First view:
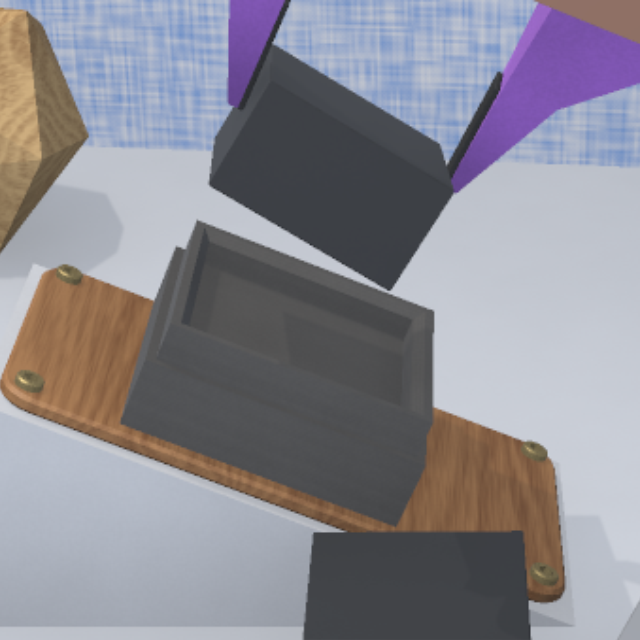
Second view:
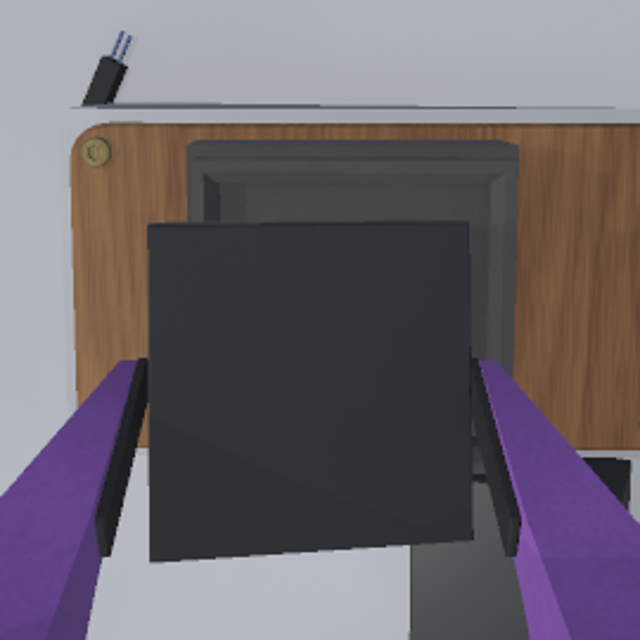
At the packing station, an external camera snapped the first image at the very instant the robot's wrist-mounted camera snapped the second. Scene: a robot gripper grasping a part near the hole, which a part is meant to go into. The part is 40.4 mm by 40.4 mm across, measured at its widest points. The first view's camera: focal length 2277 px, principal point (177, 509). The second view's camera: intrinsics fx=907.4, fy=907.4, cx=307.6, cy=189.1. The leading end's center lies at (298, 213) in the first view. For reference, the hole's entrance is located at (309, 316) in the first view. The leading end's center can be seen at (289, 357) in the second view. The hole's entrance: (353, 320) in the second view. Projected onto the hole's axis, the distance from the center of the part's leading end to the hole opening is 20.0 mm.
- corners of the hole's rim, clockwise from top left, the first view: (212, 233), (416, 311), (414, 407), (191, 322)
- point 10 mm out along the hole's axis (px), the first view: (327, 274)
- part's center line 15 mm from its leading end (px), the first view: (338, 149)
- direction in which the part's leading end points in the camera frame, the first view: [-0.50, 0.80, 0.33]
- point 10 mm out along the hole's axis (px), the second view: (355, 336)
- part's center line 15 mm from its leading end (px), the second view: (304, 375)
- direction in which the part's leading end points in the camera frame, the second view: [-0.16, 0.02, 0.99]
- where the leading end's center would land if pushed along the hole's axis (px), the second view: (292, 322)
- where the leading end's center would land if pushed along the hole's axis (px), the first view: (262, 299)
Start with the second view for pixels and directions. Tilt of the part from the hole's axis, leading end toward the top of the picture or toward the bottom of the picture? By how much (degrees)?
7.9° down
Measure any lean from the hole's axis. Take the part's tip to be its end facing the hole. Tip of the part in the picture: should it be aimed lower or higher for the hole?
higher
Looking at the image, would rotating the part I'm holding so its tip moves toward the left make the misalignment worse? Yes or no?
Yes
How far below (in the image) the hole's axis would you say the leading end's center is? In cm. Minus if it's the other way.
0.04
